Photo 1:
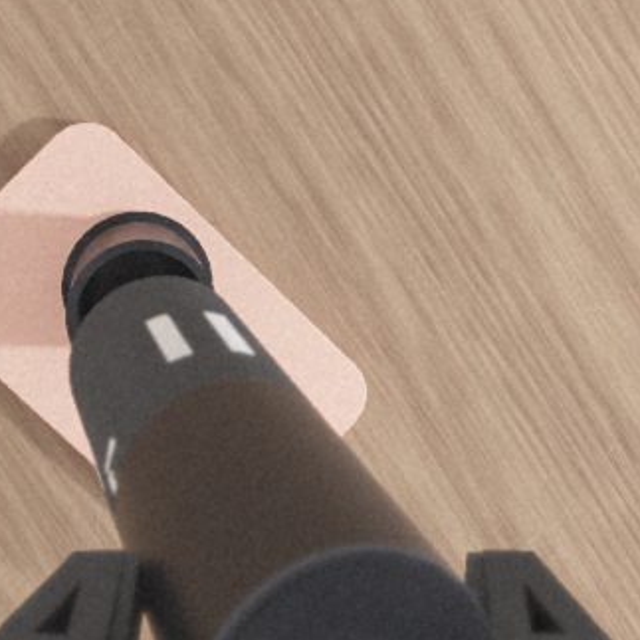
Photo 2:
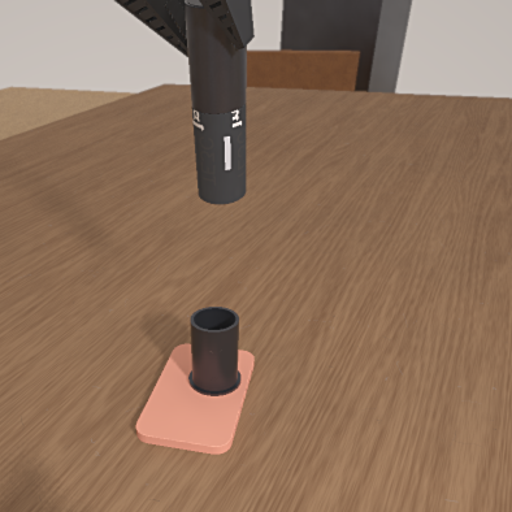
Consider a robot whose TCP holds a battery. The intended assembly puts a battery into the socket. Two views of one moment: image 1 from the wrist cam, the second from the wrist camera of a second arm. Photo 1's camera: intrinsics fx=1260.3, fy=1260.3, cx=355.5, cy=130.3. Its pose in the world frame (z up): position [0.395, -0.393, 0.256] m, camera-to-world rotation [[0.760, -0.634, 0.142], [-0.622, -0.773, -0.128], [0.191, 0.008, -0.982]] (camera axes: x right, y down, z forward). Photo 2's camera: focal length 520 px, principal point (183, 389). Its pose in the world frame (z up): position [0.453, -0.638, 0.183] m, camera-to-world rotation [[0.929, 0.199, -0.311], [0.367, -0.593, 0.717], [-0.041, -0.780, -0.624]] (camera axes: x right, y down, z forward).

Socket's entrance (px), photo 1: (143, 315)
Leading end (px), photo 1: (158, 362)
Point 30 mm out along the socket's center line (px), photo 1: (148, 347)
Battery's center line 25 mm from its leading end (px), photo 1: (204, 442)
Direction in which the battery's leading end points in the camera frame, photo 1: [-0.32, -0.14, 0.94]
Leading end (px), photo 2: (222, 192)
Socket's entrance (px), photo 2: (214, 318)
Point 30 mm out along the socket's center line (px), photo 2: (214, 264)
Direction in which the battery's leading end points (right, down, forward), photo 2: [0.09, 0.65, 0.76]
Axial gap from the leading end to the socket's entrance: 63 mm
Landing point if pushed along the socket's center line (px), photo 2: (221, 316)
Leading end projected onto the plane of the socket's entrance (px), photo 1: (144, 291)
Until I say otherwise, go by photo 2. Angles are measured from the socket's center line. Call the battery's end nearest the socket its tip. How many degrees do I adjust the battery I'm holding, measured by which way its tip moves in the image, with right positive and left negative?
-2°
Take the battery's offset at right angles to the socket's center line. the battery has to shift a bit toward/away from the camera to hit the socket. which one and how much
toward, 2 mm
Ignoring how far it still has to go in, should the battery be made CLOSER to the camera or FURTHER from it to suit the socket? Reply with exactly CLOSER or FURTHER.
CLOSER
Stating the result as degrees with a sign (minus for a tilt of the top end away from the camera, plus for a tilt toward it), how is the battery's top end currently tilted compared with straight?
+11°
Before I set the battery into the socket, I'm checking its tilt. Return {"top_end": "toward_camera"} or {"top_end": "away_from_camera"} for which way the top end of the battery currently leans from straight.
{"top_end": "toward_camera"}
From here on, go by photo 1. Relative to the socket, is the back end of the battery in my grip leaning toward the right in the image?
Yes
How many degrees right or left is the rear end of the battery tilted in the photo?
8° right.
